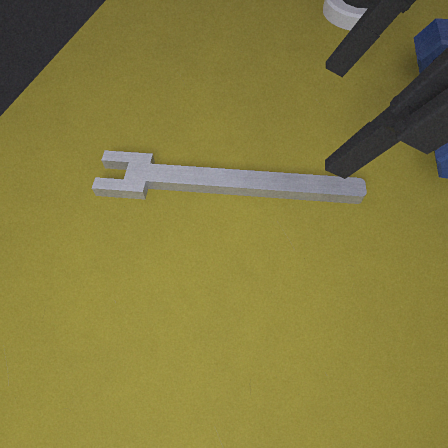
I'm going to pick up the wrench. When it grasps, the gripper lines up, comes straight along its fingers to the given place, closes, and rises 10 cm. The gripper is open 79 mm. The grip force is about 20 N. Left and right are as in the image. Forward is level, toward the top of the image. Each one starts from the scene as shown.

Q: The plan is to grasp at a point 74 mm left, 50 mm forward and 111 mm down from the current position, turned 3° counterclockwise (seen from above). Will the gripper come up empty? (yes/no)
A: no

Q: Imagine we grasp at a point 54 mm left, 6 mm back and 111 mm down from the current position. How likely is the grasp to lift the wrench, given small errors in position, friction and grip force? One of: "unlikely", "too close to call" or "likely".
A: unlikely

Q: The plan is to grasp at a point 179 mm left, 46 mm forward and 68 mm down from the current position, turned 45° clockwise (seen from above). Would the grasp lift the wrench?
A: No.

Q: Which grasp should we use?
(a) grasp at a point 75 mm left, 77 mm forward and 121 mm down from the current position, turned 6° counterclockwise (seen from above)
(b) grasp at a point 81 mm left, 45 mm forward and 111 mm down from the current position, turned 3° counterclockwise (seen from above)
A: (b)

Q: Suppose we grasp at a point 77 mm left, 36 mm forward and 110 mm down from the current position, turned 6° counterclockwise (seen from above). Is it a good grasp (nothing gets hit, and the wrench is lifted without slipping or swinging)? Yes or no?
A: Yes
